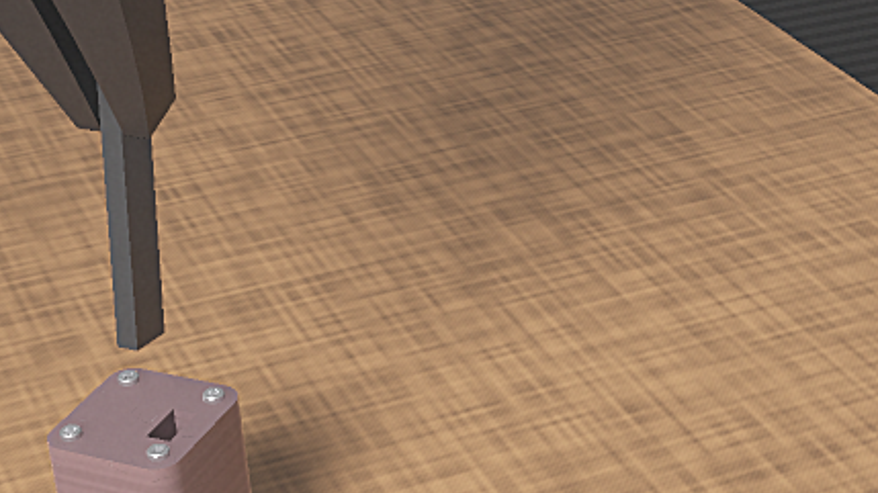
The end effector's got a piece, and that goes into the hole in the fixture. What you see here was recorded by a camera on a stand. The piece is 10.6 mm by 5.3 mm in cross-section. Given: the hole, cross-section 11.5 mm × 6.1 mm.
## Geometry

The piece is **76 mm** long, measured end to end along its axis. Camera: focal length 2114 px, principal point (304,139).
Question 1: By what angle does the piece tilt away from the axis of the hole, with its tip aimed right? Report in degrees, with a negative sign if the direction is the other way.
-4
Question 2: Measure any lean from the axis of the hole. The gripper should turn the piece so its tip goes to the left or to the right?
So the tip goes to the right.
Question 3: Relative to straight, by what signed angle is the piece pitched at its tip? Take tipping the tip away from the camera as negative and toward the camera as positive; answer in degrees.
+7°
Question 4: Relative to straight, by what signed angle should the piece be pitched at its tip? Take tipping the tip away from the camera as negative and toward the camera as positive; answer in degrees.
-7°
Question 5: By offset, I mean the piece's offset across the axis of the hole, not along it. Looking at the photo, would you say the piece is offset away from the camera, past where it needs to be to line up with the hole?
Yes
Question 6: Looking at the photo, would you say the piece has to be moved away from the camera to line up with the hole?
No
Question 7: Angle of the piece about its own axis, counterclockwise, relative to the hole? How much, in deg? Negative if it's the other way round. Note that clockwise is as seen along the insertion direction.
-1
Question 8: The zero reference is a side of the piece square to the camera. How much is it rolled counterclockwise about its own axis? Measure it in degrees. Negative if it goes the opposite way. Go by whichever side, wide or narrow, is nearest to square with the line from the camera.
-36
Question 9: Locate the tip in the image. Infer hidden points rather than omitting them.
(141,340)
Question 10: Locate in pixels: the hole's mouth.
(171,425)
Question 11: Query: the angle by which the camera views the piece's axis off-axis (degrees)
67°
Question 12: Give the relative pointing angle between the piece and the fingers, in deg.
29°
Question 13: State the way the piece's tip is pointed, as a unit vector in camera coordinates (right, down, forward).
[0.04, 0.95, 0.31]
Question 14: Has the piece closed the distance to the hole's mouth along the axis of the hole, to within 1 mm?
No
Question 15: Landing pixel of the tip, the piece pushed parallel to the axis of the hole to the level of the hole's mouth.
(154,421)
